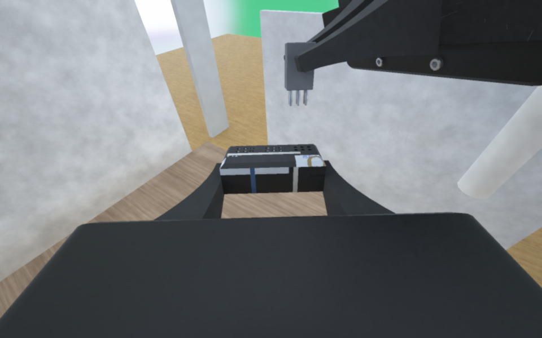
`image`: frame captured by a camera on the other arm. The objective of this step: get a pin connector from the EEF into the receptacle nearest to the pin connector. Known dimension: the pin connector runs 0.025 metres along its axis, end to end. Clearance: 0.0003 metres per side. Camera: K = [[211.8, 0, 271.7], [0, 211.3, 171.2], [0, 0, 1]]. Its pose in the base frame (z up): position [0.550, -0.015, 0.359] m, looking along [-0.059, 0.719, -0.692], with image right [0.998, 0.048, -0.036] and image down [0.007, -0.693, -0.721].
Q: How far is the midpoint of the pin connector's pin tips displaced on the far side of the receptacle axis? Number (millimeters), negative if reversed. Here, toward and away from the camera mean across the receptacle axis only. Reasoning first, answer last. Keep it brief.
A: Leading end at (297, 104), receptacle at (302, 148)
Gap along the axis ≈ 22.4 mm
Pushed straight in, it lands at (296, 148)
Its miss has a component of 0.8 px toward the camera
Scale that way ≈ 0.76 px/mm
Offset = 0.8 / 0.76 = 1.1 mm
Answer: -1.1
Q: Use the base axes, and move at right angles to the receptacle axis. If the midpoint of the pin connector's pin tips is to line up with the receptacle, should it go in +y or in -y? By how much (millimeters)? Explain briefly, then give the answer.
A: Move right ≈ 3.4 mm, along [1.00, -0.07, 0.02]
Move away from the camera ≈ 1.1 mm, along [0.07, 0.97, -0.25]
y: 3.4 × -0.07 + 1.1 × 0.97 = 0.8 mm
Answer: +y, 0.8 mm
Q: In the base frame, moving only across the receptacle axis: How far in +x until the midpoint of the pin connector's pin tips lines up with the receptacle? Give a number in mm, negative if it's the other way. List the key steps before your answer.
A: Move right ≈ 3.4 mm, along [1.00, -0.07, 0.02]
Move away from the camera ≈ 1.1 mm, along [0.07, 0.97, -0.25]
x: 3.4 × 1.0 + 1.1 × 0.07 = 3.5 mm
Answer: 3.5
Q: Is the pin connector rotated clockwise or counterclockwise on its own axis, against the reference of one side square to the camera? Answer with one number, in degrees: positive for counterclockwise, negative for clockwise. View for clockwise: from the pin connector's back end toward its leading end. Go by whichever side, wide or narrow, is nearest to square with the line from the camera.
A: 10
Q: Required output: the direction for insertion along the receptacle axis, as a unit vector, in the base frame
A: [0.00, -0.25, -0.97]
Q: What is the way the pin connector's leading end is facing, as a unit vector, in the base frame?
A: [0.00, -0.24, -0.97]
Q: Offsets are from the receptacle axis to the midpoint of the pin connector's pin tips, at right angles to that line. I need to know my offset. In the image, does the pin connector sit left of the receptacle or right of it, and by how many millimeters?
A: Left of it, 3.4 mm
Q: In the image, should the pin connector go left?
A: No
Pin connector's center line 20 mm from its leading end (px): (299, 55)
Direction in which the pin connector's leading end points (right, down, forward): [0.02, 0.86, 0.50]
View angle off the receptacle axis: 67°
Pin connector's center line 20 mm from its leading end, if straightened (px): (299, 55)
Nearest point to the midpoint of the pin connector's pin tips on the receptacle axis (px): (304, 104)
